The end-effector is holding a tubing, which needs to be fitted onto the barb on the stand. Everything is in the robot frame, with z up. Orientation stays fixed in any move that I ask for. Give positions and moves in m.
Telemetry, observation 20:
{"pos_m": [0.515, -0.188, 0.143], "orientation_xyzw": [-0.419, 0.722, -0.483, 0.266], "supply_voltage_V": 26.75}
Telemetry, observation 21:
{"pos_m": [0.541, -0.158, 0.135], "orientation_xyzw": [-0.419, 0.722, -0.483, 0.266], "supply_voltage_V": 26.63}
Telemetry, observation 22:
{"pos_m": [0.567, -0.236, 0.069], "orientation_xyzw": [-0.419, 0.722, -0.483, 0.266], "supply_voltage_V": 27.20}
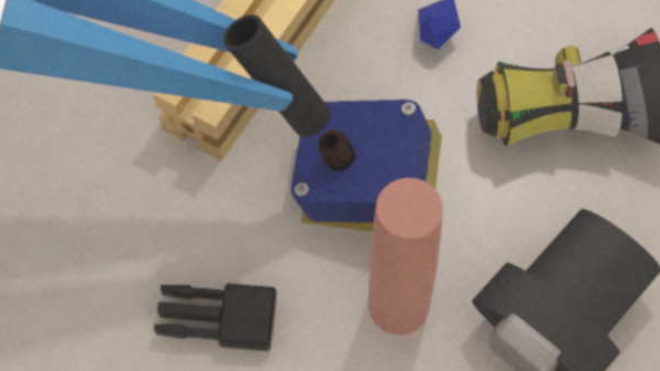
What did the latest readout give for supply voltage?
27.20 V
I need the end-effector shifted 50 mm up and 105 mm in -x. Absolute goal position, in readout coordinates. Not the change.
[0.462, -0.236, 0.119]
